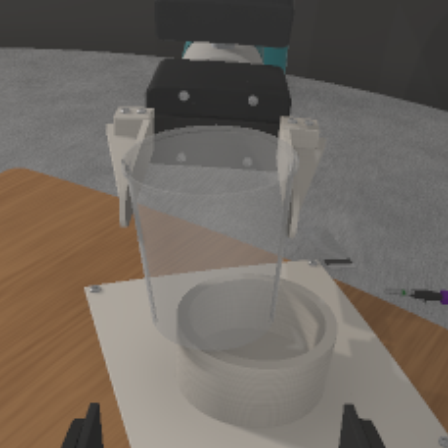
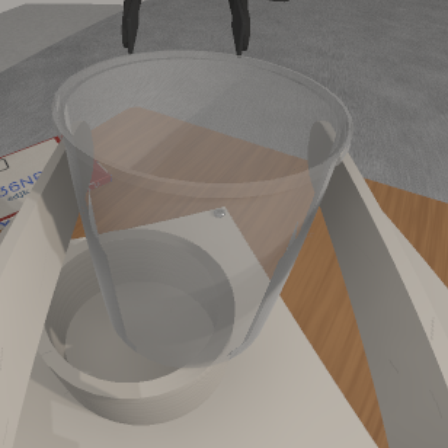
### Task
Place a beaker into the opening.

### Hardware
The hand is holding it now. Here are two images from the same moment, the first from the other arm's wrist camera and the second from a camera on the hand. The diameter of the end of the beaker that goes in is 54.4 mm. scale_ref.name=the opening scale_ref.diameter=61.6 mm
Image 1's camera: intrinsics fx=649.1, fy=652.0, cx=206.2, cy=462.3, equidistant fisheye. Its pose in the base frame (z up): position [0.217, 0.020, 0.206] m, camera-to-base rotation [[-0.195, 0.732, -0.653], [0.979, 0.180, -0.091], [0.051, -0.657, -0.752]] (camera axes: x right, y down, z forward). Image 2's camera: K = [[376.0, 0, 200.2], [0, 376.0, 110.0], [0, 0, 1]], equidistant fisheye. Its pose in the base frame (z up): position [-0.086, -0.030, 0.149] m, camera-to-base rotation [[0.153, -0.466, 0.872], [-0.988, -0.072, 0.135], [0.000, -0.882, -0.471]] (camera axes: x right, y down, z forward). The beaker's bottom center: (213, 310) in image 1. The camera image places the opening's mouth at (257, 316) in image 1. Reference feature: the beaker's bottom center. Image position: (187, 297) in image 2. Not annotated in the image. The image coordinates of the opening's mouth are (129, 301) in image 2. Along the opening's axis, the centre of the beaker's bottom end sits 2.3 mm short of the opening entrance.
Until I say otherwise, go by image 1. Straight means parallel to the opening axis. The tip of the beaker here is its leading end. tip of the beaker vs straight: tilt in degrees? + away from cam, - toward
+2°
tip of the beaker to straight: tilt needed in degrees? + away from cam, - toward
-2°
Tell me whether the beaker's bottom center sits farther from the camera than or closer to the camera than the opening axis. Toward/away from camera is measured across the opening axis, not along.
closer
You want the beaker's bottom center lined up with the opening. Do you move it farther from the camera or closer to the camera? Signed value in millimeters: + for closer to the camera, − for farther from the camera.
-2.2
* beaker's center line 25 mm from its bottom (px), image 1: (212, 263)
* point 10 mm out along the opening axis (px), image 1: (260, 298)
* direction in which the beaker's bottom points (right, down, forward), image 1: [0.02, 0.63, 0.77]
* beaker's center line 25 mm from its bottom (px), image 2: (191, 248)
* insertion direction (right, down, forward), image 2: [0.00, 0.88, 0.47]
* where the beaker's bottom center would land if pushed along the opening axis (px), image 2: (187, 301)
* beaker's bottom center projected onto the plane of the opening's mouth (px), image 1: (212, 314)
